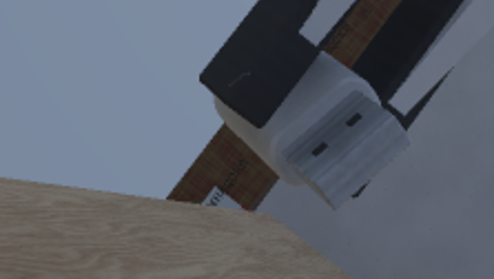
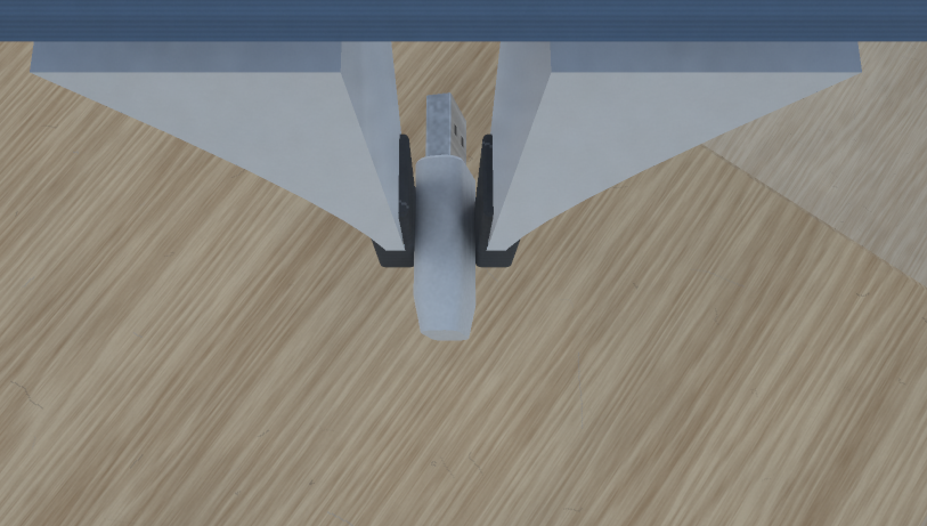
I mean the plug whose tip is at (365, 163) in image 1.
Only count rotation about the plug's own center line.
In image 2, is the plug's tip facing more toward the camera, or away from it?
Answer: away

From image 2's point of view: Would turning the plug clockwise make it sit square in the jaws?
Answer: yes

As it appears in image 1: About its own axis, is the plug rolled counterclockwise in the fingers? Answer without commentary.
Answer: no

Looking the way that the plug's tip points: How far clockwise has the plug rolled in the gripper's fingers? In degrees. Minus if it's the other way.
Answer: -14
